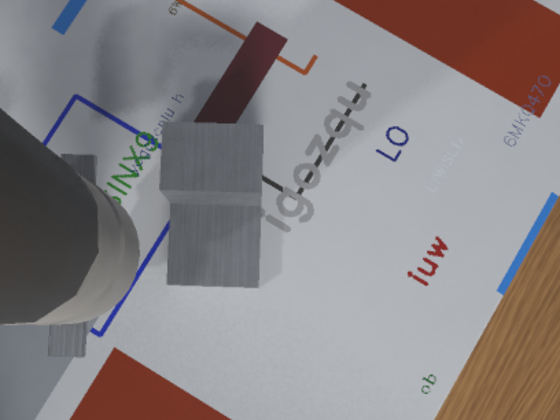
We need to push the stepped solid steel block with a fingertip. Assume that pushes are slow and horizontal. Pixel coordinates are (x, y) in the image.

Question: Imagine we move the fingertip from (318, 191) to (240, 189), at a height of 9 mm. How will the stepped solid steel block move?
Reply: It slides along with almost no turn.
